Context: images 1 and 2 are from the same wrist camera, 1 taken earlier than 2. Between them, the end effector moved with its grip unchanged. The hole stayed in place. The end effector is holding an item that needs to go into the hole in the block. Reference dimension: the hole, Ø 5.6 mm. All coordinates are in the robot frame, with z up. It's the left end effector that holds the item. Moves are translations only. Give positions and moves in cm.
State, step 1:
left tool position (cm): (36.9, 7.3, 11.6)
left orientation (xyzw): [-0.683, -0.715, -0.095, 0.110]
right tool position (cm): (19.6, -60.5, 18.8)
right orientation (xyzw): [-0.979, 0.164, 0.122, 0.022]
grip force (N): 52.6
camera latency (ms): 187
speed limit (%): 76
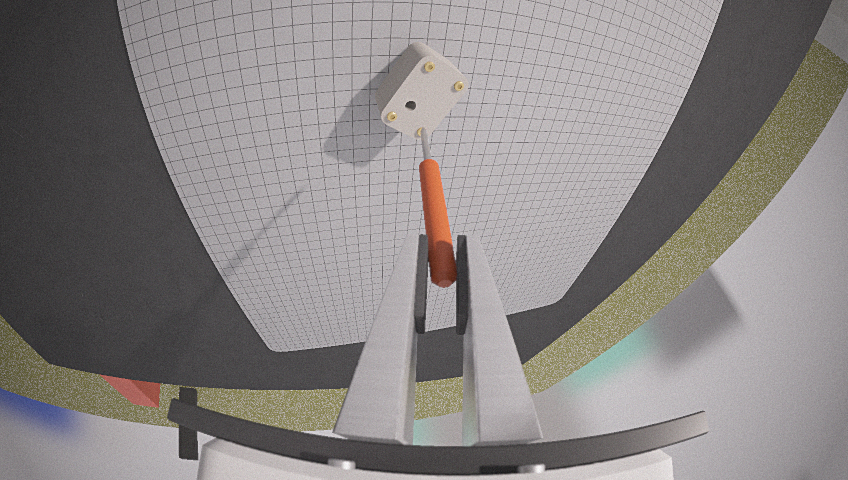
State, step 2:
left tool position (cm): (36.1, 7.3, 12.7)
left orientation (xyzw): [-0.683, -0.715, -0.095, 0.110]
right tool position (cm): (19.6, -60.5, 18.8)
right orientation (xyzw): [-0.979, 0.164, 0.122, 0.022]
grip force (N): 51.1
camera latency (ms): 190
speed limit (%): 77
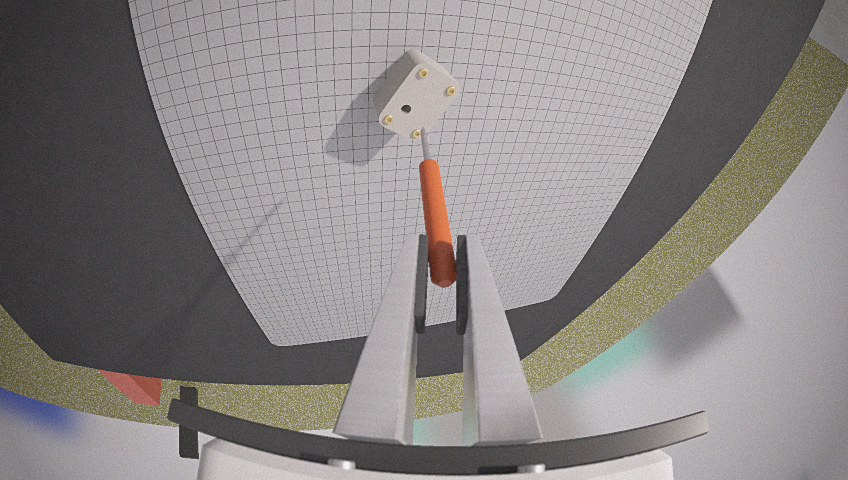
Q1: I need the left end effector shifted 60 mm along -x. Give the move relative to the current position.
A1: (-6.0, 0.0, 0.0)
